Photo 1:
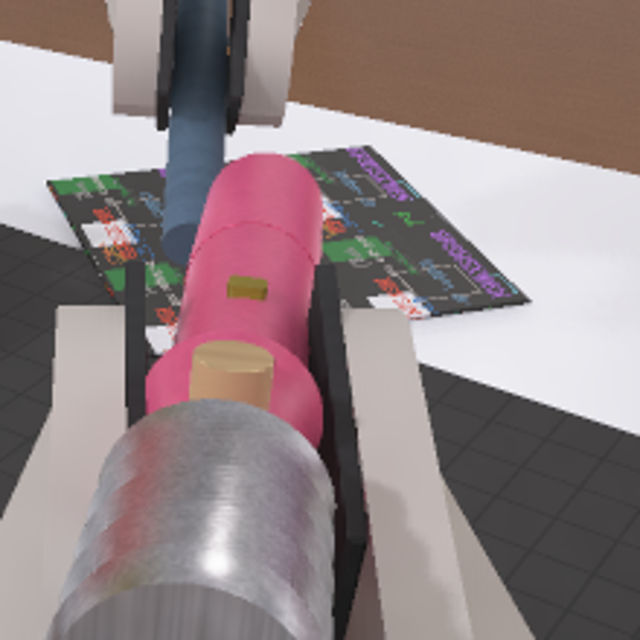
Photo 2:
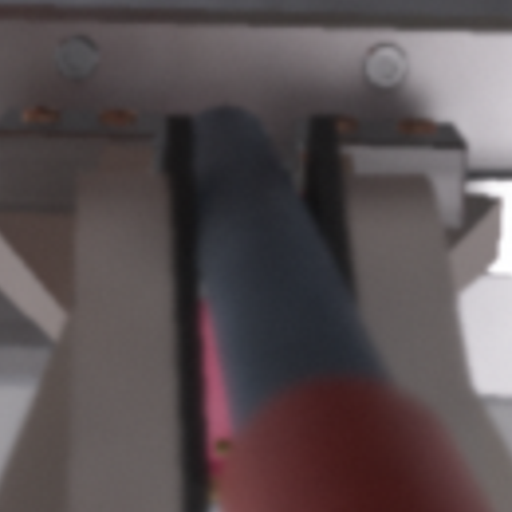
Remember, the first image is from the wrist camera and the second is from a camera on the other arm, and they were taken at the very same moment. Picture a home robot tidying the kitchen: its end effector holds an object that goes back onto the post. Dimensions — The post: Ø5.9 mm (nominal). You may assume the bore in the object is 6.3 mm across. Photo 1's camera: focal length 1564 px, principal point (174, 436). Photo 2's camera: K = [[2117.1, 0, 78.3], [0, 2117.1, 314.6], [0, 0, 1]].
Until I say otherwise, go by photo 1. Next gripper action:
Tilt the object's back end 4° right and 27° to the far side, pivoting on its leading end. Move the object 6.8 mm left and 7.5 mm to the far side. Then guide it straight on.
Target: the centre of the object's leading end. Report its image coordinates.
(264, 208)
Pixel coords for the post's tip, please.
(192, 245)
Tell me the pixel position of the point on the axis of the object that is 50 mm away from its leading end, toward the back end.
(227, 431)
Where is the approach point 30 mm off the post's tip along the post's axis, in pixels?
(181, 494)
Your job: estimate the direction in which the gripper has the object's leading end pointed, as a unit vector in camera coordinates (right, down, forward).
[0.10, -0.41, 0.91]
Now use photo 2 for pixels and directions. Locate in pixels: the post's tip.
(224, 152)
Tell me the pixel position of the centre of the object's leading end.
(318, 269)
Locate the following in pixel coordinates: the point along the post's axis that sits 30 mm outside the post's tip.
(203, 89)
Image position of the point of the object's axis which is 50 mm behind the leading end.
(208, 412)
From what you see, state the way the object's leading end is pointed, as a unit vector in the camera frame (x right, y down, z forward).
[0.08, -0.23, -0.97]
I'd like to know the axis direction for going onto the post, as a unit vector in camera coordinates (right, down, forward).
[-0.01, 0.23, -0.97]
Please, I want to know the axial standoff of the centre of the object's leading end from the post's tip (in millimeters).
2.7 mm
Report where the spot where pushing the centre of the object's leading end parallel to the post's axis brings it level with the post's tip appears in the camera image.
(322, 278)
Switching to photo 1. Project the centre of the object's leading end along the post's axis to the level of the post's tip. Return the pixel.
(264, 188)
